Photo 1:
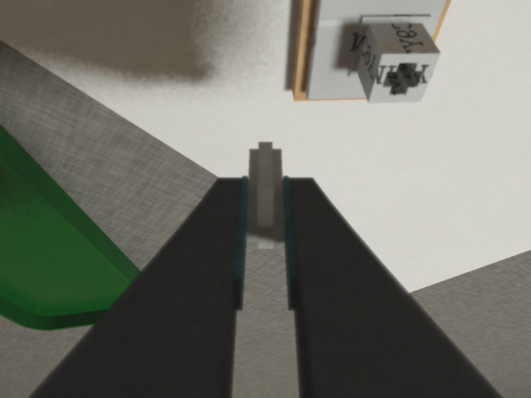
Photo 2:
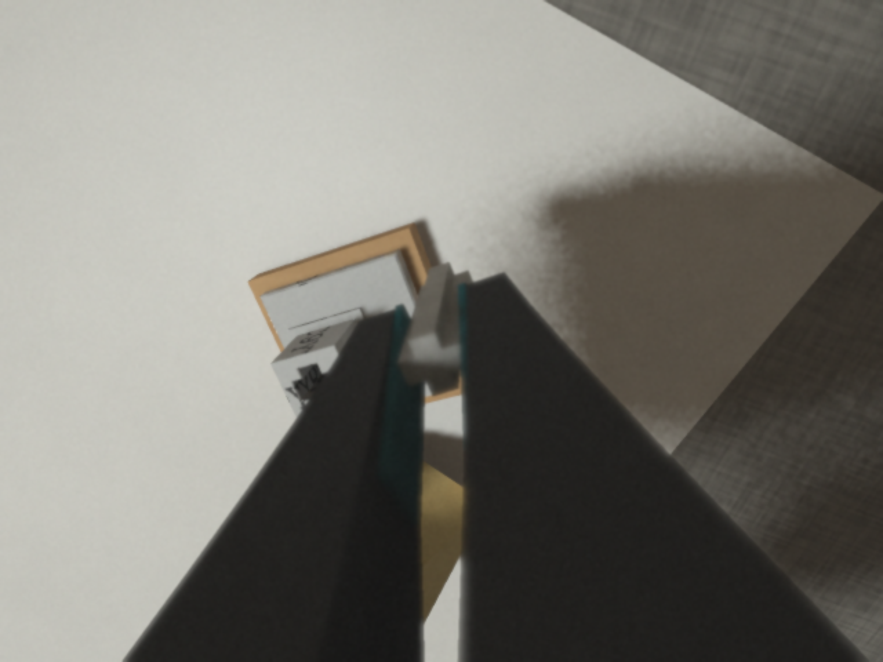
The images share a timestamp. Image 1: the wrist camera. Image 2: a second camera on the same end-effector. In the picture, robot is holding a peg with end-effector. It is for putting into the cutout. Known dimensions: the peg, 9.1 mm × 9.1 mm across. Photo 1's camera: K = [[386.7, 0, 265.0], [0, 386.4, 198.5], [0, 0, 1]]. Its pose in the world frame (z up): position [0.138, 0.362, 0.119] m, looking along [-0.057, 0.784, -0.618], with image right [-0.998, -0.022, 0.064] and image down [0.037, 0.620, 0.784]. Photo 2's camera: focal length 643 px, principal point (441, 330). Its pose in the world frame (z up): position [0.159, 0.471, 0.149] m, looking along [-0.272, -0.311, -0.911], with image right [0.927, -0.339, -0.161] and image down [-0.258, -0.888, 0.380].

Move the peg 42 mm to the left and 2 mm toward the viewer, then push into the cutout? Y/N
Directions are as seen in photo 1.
No. That move goes the wrong way. Swing the peg's back end 2° to the right and 5° away from the viewer, pivoting on its leading end. Move the peg 42 mm to the right and 2 mm toward the viewer. Then guide it straight in.
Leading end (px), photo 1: (265, 153)
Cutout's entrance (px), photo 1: (402, 79)
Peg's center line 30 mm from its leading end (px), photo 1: (265, 237)
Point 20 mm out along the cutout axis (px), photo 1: (425, 127)
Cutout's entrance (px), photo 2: (316, 386)
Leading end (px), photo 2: (448, 287)
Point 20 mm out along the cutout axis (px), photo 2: (281, 433)
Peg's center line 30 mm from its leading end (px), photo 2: (433, 365)
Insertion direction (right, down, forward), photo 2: [0.16, -0.38, 0.91]
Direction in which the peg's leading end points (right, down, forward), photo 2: [0.08, -0.42, 0.91]
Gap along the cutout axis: 12 mm
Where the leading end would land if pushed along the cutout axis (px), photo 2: (457, 268)
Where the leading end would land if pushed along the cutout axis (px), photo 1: (263, 127)
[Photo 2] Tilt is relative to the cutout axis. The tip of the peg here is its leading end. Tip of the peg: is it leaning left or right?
Left.
